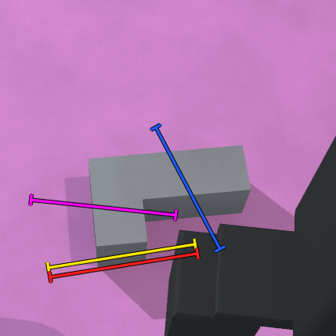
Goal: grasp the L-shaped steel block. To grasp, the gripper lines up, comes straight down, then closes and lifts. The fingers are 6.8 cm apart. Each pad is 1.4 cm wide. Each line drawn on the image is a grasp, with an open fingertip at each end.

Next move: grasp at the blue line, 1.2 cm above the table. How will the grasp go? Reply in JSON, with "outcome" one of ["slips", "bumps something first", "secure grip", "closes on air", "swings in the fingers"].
{"outcome": "secure grip"}
